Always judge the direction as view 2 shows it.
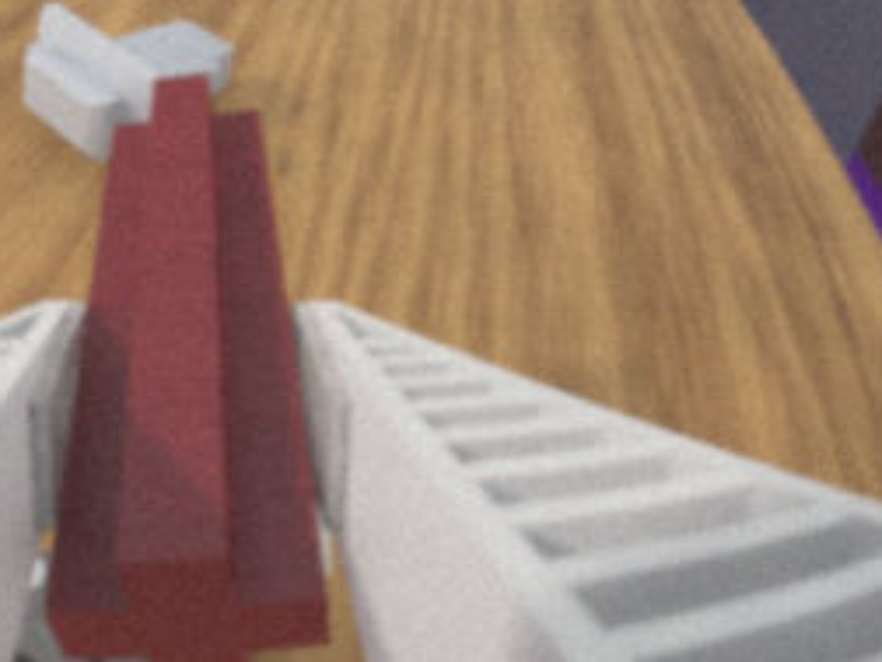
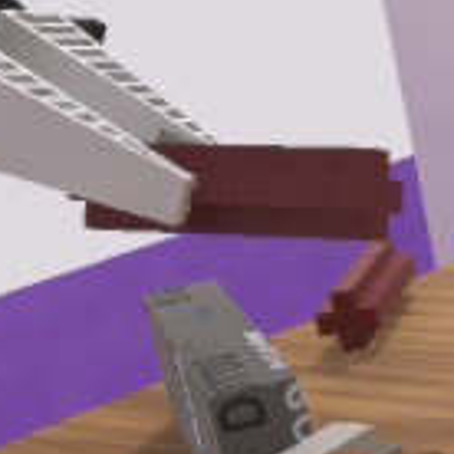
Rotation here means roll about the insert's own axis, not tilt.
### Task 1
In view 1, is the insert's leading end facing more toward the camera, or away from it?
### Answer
away

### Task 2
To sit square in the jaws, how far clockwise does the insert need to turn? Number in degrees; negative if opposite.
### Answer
-7

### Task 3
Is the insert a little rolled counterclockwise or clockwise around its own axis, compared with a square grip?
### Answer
clockwise

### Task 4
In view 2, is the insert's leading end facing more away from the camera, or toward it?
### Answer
toward
